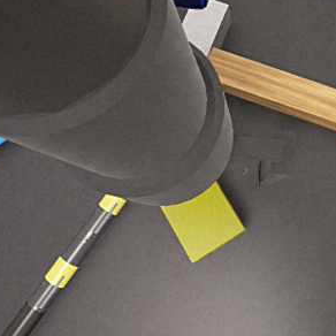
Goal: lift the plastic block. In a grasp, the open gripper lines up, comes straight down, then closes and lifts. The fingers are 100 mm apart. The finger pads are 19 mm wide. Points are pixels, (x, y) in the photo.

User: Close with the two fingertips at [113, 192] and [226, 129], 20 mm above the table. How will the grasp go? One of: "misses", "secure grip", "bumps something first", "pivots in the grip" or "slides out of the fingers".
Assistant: misses
